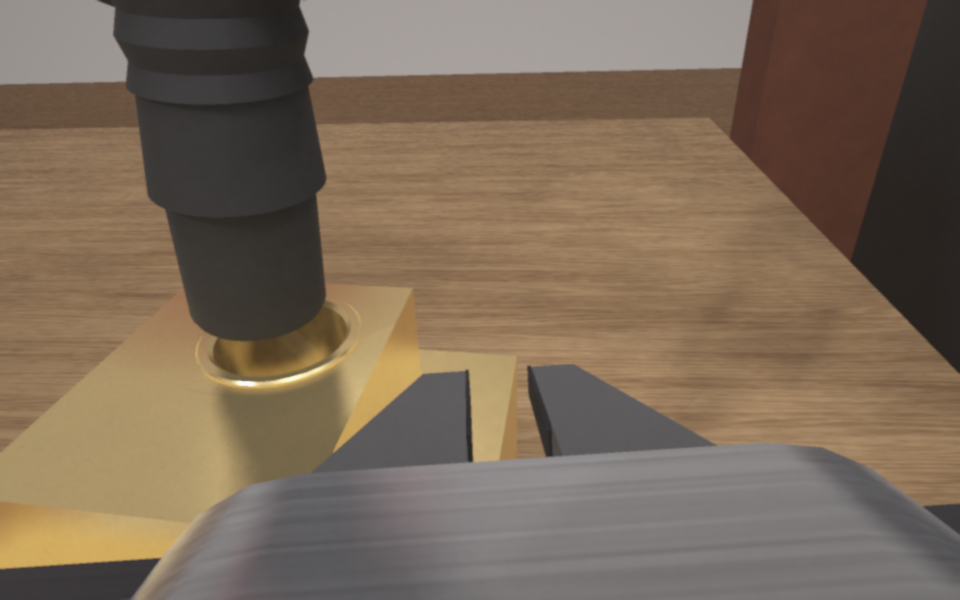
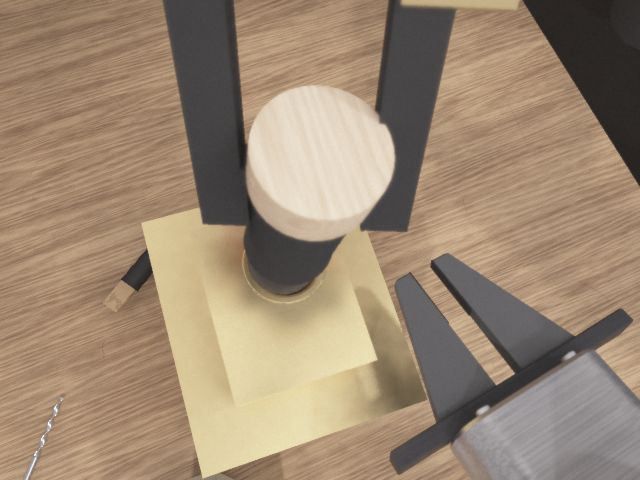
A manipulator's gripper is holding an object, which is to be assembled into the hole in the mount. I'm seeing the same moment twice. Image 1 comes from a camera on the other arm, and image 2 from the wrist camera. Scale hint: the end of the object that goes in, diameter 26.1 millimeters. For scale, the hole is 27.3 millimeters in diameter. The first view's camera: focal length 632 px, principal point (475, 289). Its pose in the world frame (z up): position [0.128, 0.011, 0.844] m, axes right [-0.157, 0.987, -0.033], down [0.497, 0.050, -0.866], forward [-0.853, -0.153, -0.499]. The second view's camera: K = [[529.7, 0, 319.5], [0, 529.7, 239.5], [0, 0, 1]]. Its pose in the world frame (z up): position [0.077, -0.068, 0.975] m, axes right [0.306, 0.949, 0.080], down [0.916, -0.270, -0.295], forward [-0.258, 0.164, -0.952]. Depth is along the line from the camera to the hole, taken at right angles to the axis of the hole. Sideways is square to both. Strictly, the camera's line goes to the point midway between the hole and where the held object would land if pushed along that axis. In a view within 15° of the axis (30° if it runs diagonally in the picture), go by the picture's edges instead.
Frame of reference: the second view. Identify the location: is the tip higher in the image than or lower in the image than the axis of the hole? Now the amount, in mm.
2.2 mm lower
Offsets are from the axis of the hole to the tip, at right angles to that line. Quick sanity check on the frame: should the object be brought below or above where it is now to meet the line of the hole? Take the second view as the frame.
Above
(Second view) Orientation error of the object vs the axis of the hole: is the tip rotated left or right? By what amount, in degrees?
5 degrees left
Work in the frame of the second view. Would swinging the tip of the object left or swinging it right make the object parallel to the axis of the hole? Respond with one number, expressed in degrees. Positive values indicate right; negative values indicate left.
5
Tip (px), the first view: (260, 304)
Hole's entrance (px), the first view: (280, 333)
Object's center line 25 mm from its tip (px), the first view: (241, 188)
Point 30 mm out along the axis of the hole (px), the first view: (250, 198)
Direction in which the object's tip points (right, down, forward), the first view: [-0.04, 0.85, 0.53]
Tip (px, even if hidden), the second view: (281, 261)
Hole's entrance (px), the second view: (285, 261)
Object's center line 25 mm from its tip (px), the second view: (288, 242)
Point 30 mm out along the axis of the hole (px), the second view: (286, 238)
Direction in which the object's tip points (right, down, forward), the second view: [-0.16, 0.30, 0.94]
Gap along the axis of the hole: 8.0 mm
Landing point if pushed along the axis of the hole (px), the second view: (281, 266)
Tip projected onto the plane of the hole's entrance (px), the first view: (268, 337)
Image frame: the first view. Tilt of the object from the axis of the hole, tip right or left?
Left
